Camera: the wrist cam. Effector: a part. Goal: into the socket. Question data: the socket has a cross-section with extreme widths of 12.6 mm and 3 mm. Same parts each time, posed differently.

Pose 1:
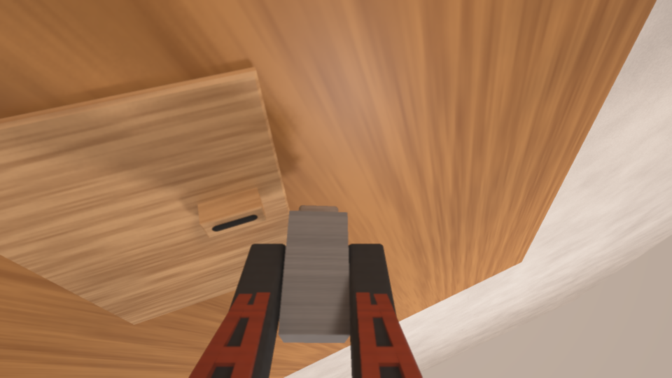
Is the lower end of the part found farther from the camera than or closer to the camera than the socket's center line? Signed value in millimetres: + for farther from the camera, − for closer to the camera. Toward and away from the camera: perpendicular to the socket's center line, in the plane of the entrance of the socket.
1.6
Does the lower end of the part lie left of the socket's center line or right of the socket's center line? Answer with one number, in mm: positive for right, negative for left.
23.5
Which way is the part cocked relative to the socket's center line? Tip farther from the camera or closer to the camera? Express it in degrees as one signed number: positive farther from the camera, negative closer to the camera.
-6
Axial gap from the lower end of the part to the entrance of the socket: 2.0 mm

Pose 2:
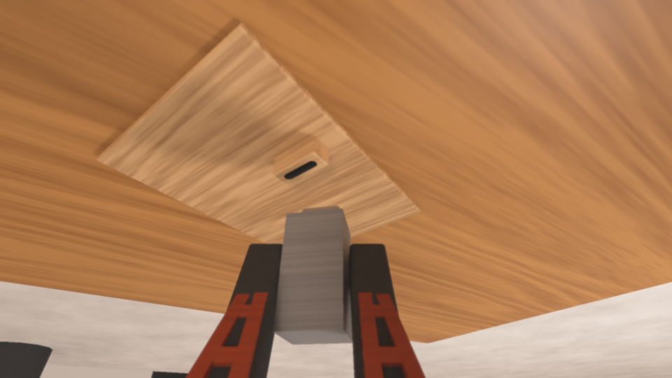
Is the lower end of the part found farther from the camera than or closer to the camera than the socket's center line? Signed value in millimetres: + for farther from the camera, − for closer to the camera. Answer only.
3.1
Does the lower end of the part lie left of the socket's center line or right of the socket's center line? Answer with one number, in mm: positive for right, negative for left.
6.6
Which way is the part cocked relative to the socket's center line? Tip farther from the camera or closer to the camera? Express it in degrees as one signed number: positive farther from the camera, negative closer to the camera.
-1
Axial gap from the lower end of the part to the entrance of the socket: 11.8 mm

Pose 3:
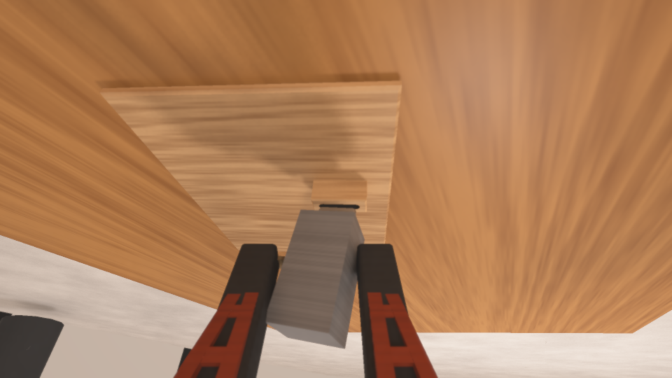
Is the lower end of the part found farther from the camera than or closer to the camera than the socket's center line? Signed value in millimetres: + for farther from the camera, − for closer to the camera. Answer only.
-2.9
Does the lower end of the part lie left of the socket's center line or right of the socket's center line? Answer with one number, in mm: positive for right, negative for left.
-0.4
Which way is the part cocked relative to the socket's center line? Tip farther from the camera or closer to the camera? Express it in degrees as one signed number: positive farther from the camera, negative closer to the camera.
2
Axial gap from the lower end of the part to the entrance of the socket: 2.7 mm

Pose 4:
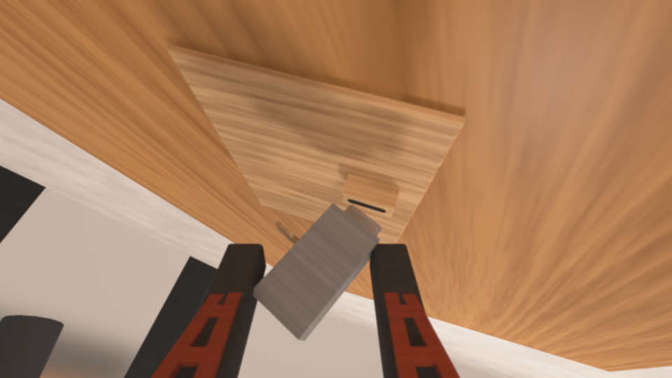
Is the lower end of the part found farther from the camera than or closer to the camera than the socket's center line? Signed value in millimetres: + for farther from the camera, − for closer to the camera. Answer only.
-7.4
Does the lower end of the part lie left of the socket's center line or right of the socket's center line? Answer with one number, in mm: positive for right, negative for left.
0.9
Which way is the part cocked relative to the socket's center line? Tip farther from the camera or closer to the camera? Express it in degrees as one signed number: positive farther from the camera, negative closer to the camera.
1
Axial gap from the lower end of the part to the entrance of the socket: 6.1 mm
